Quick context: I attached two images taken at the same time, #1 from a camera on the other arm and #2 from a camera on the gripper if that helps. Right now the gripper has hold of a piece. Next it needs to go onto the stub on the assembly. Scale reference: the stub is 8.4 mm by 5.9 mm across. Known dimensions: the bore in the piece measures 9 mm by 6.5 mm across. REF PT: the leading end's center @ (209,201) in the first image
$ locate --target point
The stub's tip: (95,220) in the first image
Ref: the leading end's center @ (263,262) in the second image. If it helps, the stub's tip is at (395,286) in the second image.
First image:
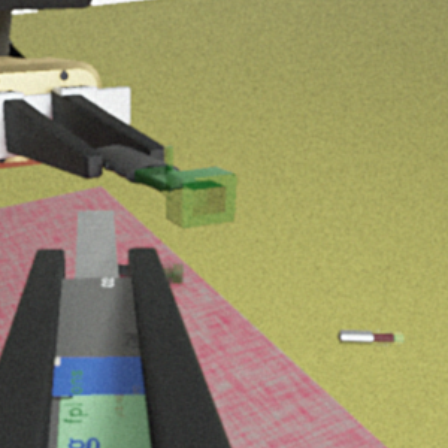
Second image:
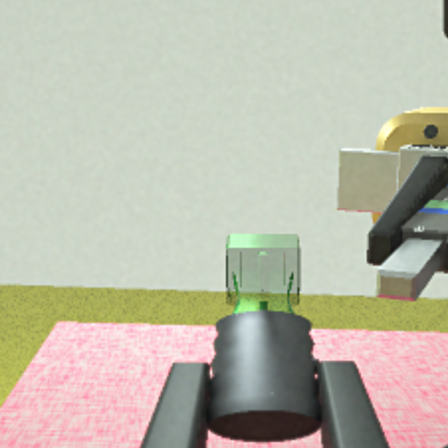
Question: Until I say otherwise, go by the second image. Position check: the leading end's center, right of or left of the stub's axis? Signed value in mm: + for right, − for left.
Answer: -28
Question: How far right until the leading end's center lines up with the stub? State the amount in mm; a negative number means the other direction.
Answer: 28
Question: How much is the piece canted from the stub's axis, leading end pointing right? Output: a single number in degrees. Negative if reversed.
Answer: -19
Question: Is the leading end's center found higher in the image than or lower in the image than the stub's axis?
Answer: higher
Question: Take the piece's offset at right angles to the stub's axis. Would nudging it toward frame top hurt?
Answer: Yes
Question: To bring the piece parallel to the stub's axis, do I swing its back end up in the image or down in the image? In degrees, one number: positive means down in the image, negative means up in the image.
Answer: -7
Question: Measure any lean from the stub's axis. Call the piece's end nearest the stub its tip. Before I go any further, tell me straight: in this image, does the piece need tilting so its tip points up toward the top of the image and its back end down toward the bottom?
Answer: No
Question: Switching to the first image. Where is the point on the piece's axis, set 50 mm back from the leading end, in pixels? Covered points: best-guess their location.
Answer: (130,163)
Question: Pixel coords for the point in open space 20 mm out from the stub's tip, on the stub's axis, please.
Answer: (95,190)
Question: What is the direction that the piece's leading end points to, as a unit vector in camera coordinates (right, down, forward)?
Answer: [0.32, 0.36, -0.88]
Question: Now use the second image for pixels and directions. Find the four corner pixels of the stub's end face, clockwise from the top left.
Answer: (380,275), (411,278), (410,297), (379,294)
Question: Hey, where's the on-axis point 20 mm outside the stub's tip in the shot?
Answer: (374,311)
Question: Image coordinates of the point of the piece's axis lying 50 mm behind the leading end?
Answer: (263,370)
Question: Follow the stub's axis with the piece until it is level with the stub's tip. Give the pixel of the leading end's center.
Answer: (267,259)
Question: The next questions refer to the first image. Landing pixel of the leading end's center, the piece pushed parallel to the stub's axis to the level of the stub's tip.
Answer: (211,206)
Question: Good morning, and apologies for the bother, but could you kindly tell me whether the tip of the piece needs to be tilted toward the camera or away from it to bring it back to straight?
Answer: Away
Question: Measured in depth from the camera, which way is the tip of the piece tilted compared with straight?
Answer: Toward the camera
